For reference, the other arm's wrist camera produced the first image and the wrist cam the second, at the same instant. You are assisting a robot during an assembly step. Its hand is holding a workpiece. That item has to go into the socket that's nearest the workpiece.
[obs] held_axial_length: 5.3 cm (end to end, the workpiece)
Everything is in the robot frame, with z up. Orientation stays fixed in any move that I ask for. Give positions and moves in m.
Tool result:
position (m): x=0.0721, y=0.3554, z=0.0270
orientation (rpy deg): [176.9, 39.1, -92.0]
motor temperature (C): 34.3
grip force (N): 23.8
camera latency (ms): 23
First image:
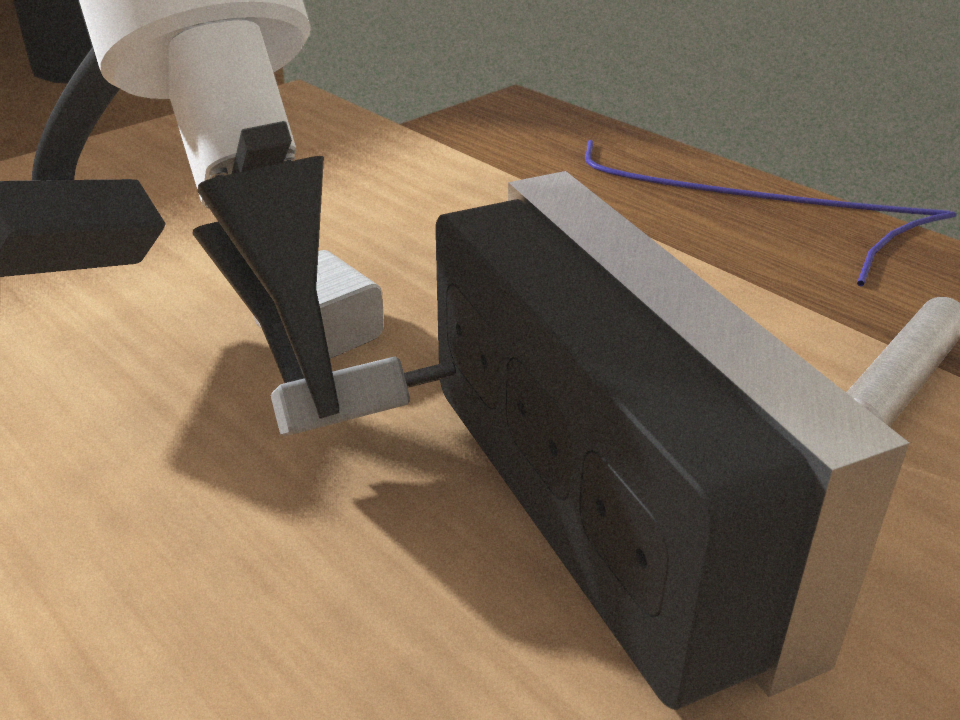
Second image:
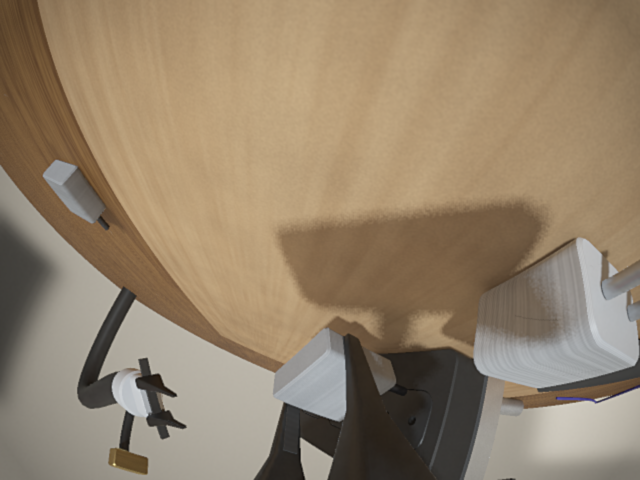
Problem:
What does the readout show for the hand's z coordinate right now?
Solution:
0.0270

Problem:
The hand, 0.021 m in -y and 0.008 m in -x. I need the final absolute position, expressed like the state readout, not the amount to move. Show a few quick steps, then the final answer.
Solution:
Now at x=0.0721, y=0.3554, z=0.0270
Move by x=-0.0080, y=-0.0210, z=0.0000
x: 0.0721 - 0.0080 = 0.0641
y: 0.3554 - 0.0210 = 0.3344
z: 0.0270 + 0.0000 = 0.0270
Final answer: x=0.0641, y=0.3344, z=0.0270
